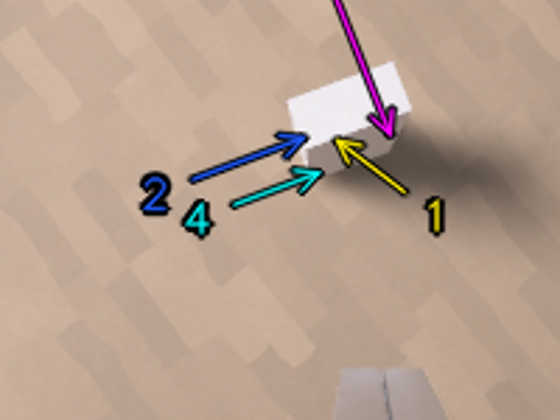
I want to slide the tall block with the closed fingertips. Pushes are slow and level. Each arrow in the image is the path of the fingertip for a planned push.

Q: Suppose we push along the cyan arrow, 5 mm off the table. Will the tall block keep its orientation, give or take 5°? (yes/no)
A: no

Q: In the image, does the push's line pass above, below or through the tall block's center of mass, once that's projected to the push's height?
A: Below it

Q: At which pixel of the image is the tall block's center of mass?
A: (345, 130)

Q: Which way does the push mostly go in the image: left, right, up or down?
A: right

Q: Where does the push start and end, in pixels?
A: From (233, 204) to (318, 173)
